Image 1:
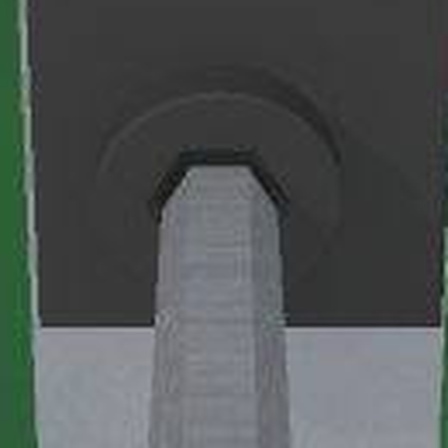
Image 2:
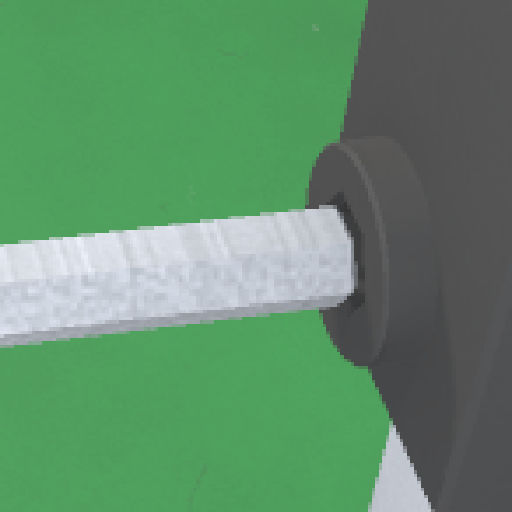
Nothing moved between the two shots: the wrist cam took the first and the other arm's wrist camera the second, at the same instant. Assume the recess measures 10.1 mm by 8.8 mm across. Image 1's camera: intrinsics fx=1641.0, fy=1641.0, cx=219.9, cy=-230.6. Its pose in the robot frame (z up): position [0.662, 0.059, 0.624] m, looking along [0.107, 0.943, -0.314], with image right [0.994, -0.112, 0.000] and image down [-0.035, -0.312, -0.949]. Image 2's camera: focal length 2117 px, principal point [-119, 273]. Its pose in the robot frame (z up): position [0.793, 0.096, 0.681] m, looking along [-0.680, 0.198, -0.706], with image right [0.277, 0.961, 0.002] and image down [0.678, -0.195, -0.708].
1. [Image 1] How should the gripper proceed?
It's lined up and straight, so guide it straight in.
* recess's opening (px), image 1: [218, 206]
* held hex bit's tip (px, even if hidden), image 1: [219, 207]
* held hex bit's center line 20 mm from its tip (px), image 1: [219, 371]
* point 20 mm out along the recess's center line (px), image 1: [218, 370]
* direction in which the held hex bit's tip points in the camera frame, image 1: [0.00, -0.31, 0.95]
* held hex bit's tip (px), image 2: [341, 256]
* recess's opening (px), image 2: [342, 255]
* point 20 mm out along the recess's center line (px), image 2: [123, 281]
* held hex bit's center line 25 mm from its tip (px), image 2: [66, 288]
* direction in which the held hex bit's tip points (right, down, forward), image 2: [0.99, -0.12, 0.12]
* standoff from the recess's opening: 0.2 mm
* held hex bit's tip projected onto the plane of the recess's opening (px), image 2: [342, 255]
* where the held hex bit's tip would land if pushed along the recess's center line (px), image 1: [219, 206]
